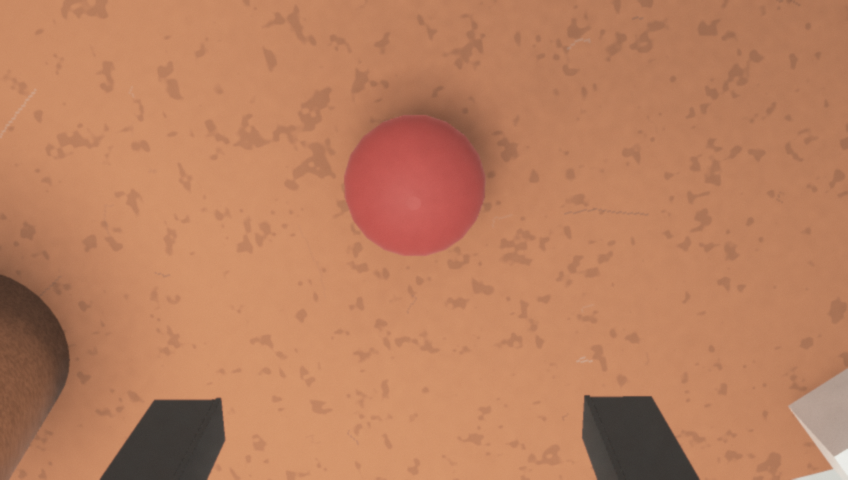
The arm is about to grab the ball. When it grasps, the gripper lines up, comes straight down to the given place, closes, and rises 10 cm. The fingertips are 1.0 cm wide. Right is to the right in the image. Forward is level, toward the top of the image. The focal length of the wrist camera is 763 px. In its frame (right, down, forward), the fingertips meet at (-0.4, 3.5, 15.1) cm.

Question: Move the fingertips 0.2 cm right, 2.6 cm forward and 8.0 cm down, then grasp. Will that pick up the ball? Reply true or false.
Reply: false

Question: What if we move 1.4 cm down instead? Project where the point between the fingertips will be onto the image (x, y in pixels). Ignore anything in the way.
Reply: (404, 383)

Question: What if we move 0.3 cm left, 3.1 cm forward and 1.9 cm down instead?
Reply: (388, 238)

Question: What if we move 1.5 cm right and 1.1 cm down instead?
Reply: (477, 389)
